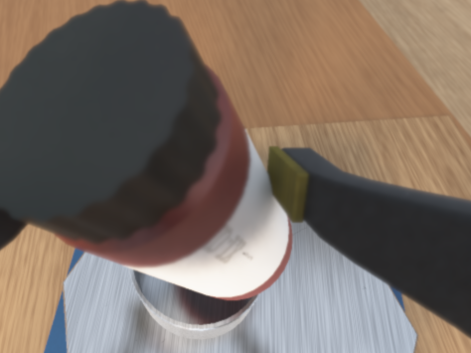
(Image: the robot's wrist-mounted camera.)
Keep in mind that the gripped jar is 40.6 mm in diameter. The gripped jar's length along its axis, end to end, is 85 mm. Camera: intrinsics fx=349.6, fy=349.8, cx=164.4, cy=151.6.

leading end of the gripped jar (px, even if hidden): (231, 236)
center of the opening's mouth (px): (196, 253)
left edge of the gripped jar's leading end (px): (182, 233)
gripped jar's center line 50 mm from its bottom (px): (170, 182)
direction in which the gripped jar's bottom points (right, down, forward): [0.43, 0.44, 0.79]
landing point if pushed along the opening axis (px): (228, 247)
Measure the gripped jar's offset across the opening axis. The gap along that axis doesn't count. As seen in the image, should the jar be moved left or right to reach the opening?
Left
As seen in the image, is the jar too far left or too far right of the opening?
Too far right
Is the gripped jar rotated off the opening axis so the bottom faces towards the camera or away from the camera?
away
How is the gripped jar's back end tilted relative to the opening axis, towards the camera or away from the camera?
towards
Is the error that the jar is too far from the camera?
Yes
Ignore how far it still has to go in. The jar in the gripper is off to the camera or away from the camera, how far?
Away from the camera, 3.8 mm.
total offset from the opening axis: 12.0 mm
